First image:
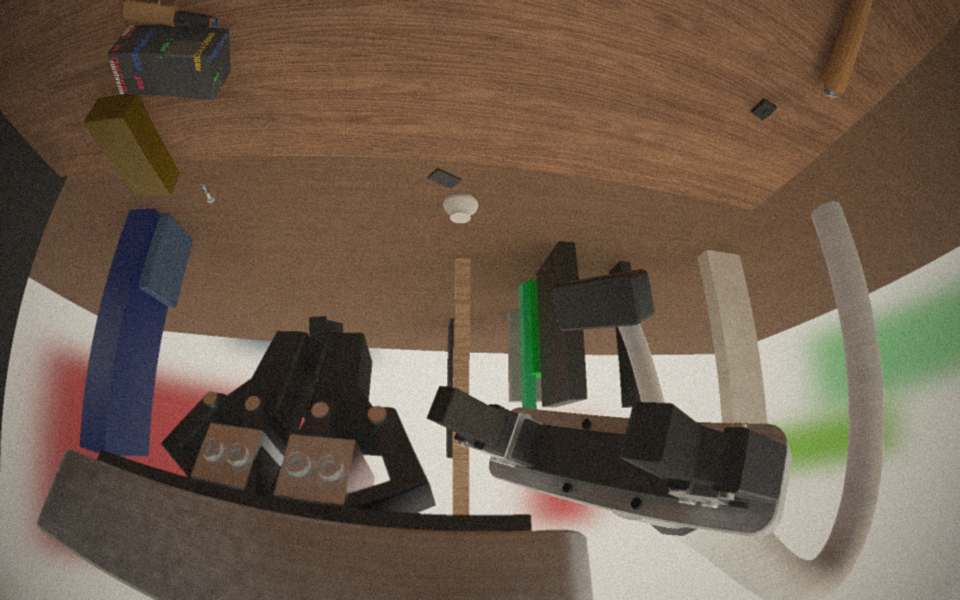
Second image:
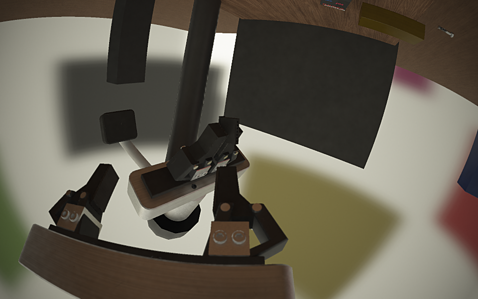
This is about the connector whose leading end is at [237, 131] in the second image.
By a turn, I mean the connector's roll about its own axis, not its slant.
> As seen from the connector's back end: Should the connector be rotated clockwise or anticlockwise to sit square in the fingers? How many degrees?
clockwise, 4°
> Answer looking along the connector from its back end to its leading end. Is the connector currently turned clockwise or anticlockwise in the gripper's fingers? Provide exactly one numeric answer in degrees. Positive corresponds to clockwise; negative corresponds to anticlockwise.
-4
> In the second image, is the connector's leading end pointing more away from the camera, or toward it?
toward
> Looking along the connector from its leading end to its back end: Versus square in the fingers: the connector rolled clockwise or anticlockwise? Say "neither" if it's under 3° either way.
clockwise
